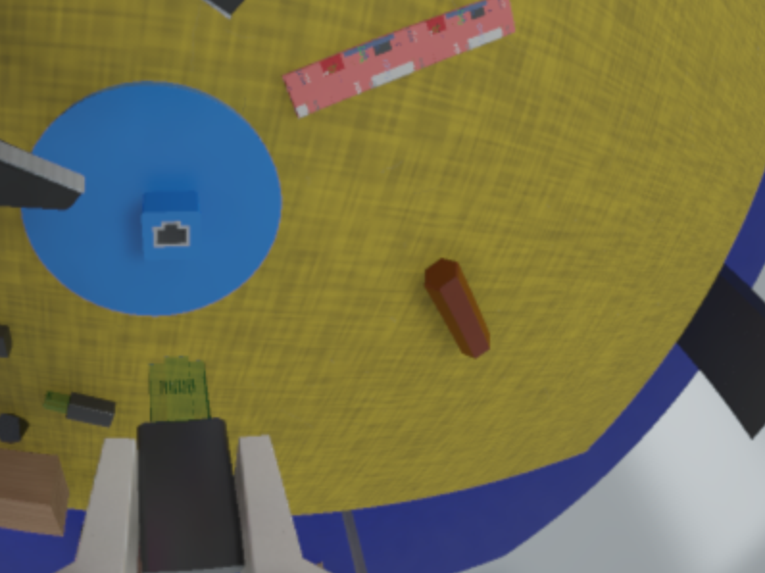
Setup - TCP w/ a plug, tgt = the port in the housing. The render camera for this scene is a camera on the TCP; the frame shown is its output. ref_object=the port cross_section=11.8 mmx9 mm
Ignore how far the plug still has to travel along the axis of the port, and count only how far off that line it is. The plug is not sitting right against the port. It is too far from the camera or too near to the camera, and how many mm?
Too near to the camera, by 20.4 mm.

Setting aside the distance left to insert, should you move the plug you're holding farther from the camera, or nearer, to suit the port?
Farther

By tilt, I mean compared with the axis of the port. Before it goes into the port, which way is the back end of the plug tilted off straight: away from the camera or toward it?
The back end is tilted 8° away from the camera.

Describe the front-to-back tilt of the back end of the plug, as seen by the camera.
Leaning away from the camera

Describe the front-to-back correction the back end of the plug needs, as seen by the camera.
Leaning toward the camera

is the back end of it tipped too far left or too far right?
right

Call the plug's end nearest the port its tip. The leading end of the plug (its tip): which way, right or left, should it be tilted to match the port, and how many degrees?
Right, 3°
